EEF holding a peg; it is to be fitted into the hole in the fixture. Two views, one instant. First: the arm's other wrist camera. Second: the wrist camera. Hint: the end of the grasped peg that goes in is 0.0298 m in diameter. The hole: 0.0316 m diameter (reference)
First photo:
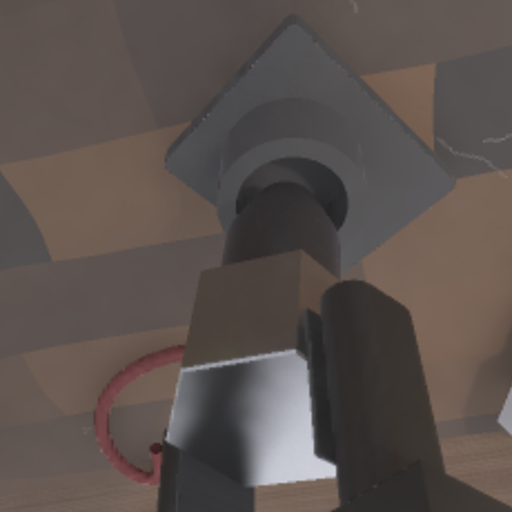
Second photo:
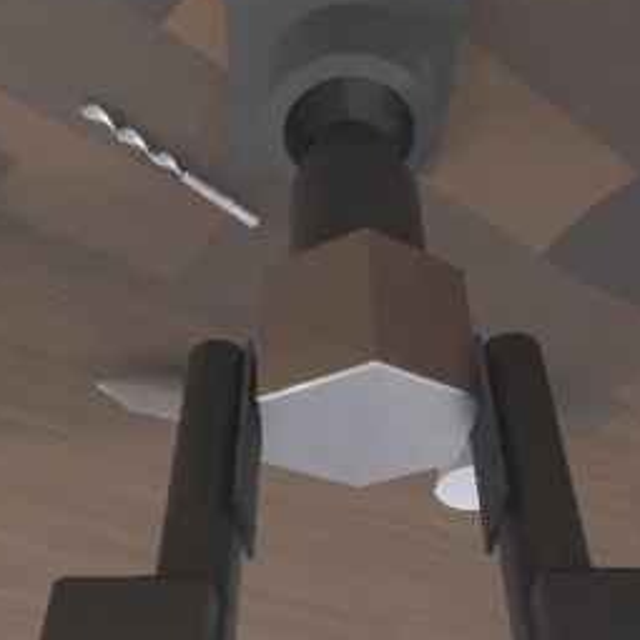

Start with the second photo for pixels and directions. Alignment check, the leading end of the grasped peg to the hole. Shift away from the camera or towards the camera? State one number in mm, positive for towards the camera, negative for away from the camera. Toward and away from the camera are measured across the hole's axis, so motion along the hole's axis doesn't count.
2.1

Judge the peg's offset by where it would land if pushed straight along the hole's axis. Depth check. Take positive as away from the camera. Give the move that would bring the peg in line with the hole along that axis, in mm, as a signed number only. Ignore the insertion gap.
-2.1

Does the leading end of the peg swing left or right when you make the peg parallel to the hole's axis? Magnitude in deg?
0.8° right

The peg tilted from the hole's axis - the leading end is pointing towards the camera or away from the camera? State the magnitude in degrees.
3.4° towards

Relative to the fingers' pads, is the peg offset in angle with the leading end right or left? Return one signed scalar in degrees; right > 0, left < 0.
-0.9
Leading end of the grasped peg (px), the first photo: (285, 209)
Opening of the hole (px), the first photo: (291, 207)
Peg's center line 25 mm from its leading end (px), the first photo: (281, 264)
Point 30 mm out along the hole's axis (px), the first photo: (293, 276)
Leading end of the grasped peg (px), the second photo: (350, 149)
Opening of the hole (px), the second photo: (349, 135)
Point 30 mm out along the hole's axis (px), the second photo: (351, 219)
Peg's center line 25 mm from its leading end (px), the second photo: (354, 224)
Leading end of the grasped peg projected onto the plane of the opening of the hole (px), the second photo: (350, 142)
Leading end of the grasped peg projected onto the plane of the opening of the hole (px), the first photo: (285, 204)

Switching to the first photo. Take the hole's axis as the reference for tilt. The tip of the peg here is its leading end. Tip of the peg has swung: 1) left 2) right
2

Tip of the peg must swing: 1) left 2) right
1
